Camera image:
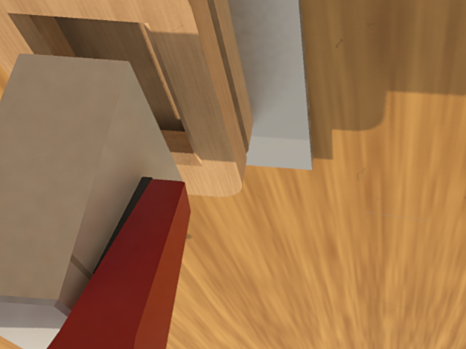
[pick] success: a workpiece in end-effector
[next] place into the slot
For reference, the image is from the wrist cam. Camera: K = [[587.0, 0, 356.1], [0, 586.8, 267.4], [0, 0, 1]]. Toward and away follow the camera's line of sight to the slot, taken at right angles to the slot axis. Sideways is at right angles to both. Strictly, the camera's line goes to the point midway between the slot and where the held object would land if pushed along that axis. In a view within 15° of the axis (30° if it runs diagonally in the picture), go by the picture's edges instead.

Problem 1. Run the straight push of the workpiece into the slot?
Yes. It's lined up and straight, so slide it straight in.
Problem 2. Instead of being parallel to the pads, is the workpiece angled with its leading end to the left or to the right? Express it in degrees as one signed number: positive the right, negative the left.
0
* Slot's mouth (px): x=121, y=102
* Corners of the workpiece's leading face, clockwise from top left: x=26, y=53, x=127, y=61, x=180, y=177, x=105, y=172
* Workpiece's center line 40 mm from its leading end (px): x=58, y=315
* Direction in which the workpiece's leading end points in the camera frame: [0.07, -0.91, 0.41]
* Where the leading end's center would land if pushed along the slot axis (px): x=121, y=102
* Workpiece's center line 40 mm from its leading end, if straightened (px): x=58, y=315
